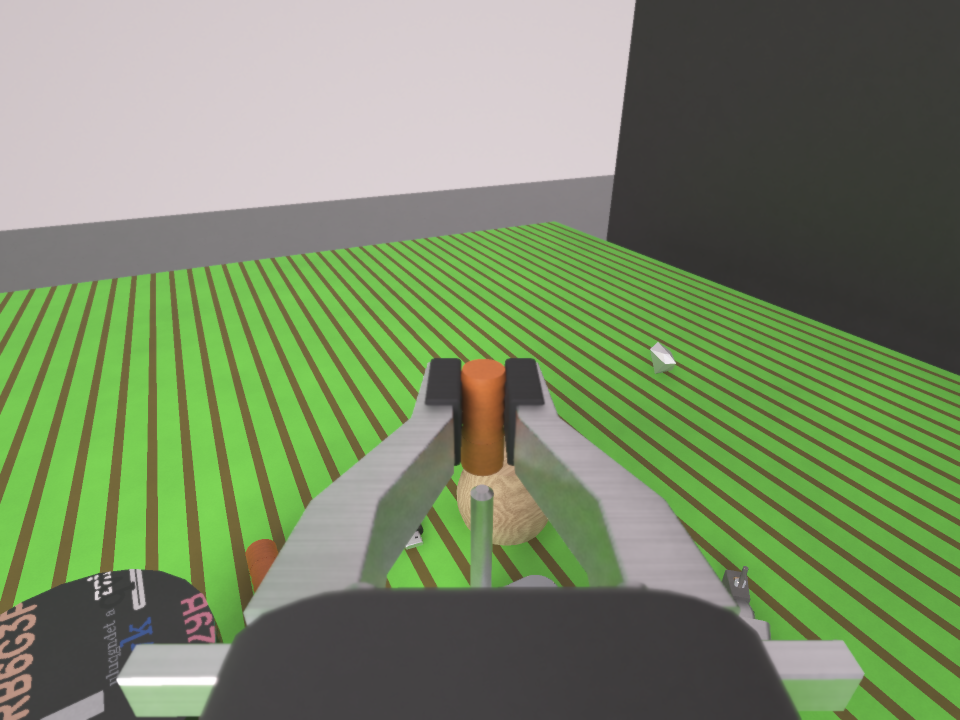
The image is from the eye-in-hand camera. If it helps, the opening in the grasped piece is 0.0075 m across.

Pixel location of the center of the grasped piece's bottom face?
(482, 462)

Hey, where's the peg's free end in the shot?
(482, 489)

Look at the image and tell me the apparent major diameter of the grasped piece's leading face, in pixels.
42 px

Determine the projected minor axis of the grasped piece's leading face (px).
27 px

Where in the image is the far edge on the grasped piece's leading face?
(482, 449)

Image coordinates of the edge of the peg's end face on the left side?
(475, 488)

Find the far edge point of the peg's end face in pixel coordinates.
(482, 484)

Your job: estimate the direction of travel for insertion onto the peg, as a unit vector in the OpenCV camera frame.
[-0.01, 0.88, 0.48]

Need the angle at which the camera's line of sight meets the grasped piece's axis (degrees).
51°

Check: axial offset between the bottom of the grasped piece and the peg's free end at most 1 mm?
No

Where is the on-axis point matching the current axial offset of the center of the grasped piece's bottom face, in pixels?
(482, 466)

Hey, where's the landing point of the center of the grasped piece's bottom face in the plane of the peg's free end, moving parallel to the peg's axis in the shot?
(482, 485)

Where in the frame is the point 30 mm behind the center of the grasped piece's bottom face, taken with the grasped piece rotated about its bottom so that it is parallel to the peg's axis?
(483, 373)

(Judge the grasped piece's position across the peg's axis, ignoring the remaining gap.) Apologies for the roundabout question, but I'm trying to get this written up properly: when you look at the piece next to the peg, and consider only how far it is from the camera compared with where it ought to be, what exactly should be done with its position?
Move it closer to the camera

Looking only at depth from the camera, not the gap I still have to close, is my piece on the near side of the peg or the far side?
It's on the far side.

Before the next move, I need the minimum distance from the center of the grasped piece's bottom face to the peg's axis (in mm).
1.4 mm
